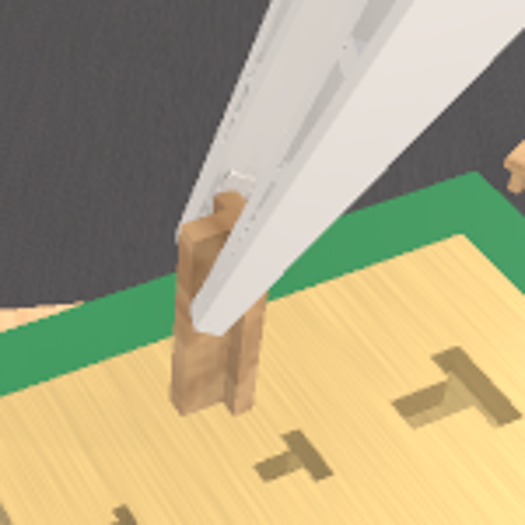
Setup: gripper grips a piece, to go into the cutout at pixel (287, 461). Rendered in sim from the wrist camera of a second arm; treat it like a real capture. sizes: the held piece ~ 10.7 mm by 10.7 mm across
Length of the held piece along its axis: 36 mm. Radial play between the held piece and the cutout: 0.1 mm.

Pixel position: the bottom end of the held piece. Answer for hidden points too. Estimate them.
[205, 397]
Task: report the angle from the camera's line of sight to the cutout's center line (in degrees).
40
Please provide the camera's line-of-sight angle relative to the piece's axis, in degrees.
42
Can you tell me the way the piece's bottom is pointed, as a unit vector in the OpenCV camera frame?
[-0.01, 0.66, 0.75]
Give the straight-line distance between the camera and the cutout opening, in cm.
21.9 cm
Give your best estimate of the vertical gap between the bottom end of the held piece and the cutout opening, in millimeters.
13.2
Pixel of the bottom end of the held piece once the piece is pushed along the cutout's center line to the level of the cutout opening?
[200, 450]
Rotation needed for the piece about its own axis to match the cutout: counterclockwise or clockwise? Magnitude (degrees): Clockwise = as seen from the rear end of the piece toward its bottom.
0°
